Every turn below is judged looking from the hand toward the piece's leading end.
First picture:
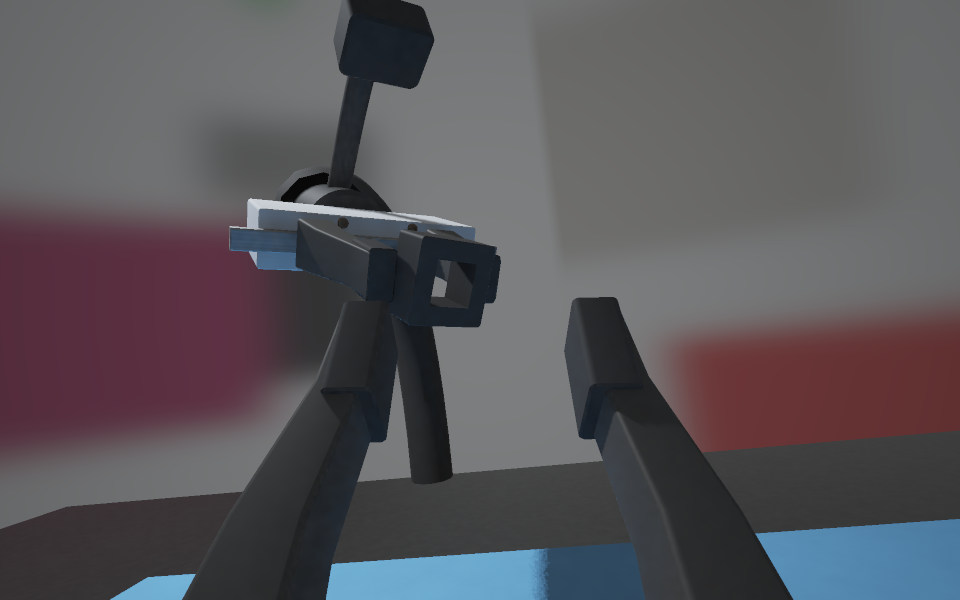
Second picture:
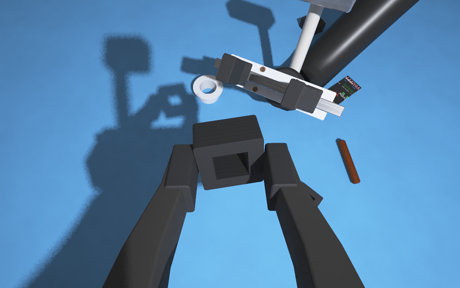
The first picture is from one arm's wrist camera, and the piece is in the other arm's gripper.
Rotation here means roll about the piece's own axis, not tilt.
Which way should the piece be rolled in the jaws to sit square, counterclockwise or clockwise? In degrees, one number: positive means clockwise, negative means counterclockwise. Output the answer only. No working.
5

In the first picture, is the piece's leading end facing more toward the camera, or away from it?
Toward
